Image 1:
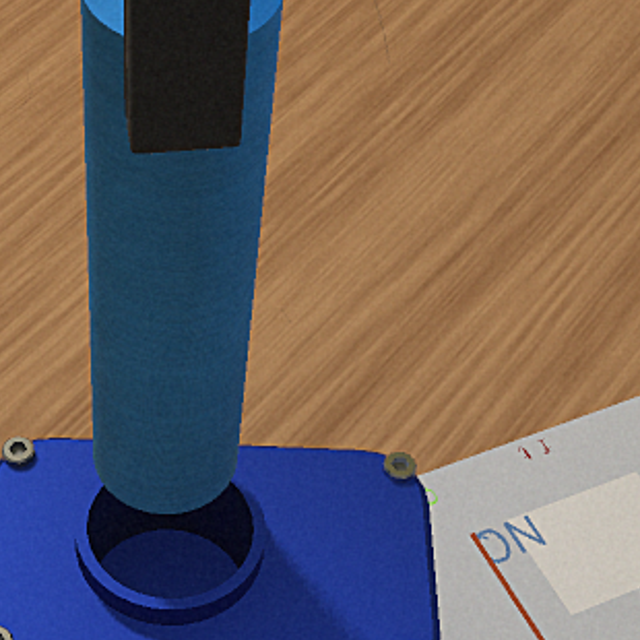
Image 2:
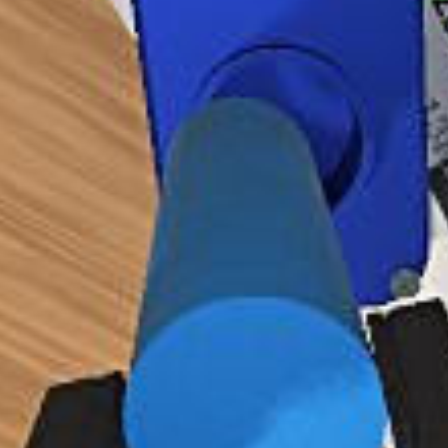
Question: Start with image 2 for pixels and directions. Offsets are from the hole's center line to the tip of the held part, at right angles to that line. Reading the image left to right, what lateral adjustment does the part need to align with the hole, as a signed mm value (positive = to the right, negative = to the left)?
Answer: +7 mm

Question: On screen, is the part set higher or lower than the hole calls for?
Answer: lower
